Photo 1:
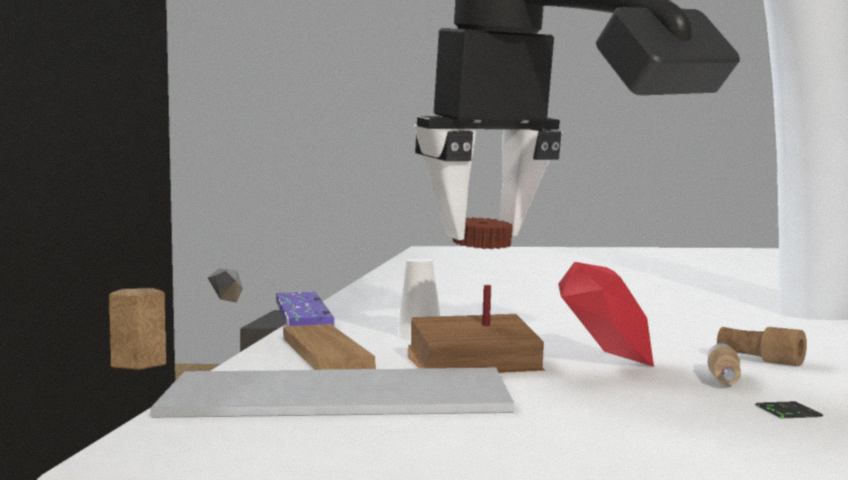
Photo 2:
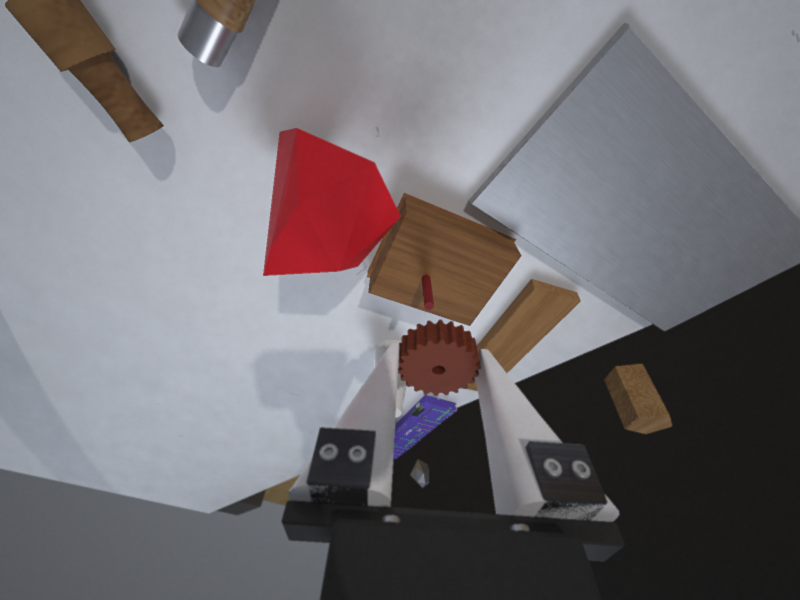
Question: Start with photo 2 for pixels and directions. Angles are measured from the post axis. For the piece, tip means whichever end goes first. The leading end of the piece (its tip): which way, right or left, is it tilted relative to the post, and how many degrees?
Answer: Right, 3°
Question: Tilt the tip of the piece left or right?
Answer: Left
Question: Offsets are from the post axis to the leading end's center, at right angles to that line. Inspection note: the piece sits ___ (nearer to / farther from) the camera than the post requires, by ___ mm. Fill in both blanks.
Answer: Farther from, 4.8 mm
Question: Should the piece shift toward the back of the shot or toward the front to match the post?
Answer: Toward the front
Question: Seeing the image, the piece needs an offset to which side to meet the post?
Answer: The left
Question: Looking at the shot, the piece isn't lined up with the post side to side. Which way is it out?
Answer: Right
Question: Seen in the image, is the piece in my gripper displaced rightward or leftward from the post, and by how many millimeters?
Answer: Rightward, 1.4 mm
